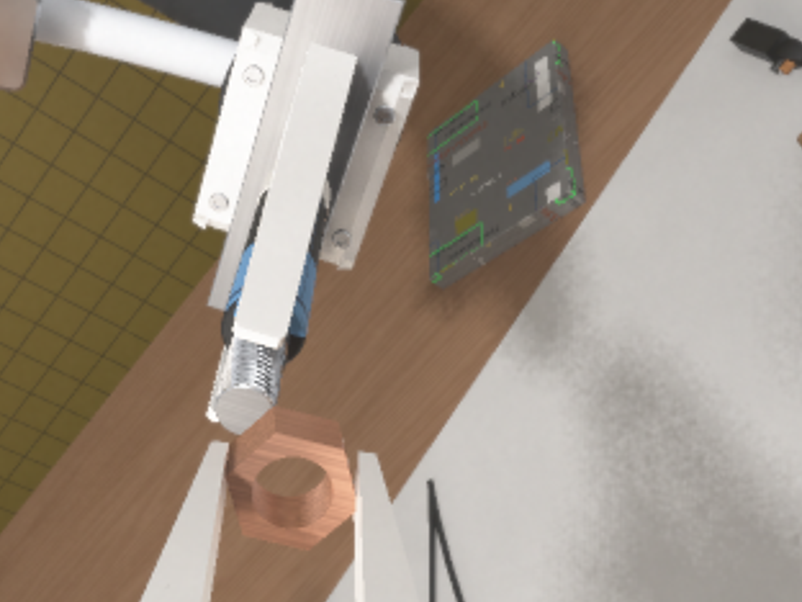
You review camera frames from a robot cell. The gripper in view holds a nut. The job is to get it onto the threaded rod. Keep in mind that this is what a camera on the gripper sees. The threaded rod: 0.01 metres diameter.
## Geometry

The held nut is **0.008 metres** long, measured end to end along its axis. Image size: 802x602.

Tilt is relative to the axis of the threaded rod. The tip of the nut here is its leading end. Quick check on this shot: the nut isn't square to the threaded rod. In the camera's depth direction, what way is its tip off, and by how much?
Away from the camera, 9°
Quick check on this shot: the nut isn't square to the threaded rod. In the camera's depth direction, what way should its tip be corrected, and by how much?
Toward the camera, 9°
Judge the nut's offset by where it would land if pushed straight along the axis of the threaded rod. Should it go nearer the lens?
No
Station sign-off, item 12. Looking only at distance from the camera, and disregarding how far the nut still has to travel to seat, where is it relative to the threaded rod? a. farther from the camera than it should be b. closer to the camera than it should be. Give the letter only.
b
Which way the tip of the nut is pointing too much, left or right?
It points too much to the left.
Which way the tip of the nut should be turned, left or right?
It should be turned to the right.
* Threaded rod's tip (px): [244, 411]
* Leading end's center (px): [289, 462]
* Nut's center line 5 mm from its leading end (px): [291, 480]
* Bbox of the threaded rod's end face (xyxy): [214, 386, 274, 436]
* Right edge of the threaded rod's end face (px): [273, 417]
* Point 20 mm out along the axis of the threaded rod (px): [226, 488]
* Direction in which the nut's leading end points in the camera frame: [0.00, -0.39, 0.92]
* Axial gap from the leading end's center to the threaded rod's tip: 19.2 mm
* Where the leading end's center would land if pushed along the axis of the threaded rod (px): [301, 389]
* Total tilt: 11 deg
